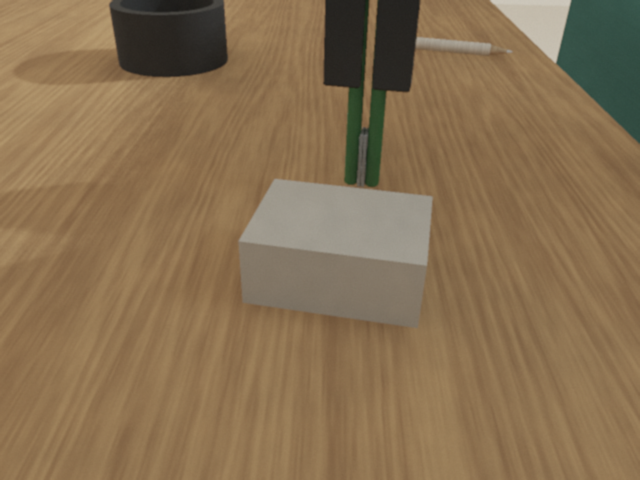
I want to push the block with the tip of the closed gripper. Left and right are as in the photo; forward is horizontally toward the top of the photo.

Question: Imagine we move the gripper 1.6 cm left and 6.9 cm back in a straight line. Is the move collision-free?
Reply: No
